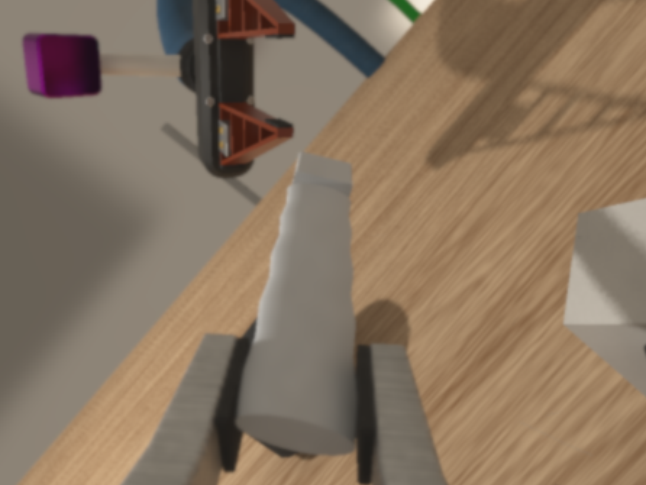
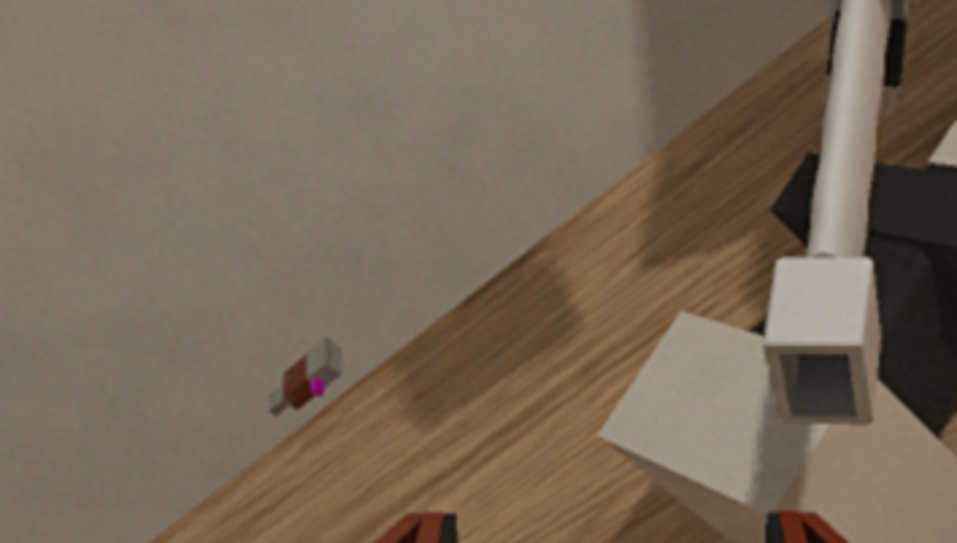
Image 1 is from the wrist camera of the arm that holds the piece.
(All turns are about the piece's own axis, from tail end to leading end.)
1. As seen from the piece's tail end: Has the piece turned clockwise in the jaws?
yes
